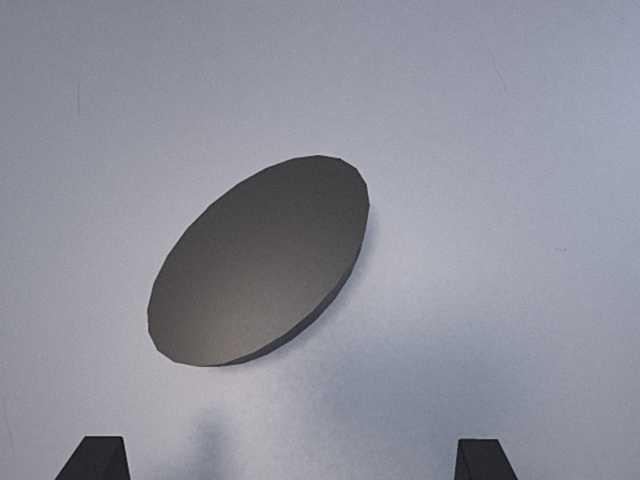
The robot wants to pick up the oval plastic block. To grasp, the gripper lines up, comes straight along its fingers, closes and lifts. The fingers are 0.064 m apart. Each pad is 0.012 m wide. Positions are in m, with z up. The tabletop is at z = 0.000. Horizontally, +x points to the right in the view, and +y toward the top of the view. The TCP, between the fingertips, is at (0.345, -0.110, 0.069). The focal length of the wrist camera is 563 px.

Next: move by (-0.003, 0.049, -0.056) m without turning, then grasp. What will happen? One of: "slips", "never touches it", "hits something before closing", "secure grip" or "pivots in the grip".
hits something before closing

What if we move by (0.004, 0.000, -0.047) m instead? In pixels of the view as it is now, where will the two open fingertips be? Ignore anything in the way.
(200, 433) and (432, 435)

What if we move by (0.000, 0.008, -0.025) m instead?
(166, 411) and (431, 413)

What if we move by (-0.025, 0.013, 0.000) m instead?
(10, 392) and (327, 393)

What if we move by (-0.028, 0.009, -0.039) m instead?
(79, 403) and (318, 404)
